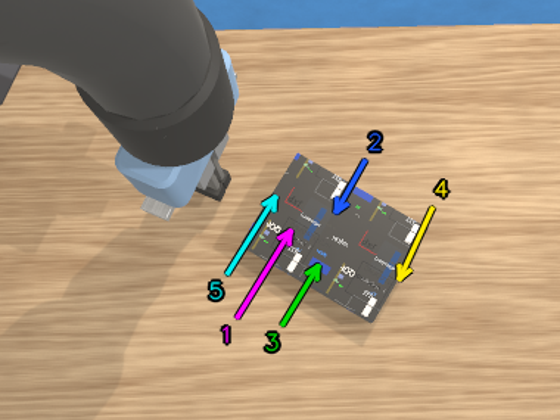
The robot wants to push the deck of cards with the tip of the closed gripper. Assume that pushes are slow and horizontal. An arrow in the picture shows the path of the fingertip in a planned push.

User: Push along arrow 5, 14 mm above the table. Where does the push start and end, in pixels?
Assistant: From (227, 273) to (275, 197)

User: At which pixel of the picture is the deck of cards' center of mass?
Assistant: (334, 238)

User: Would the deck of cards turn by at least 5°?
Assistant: Yes.
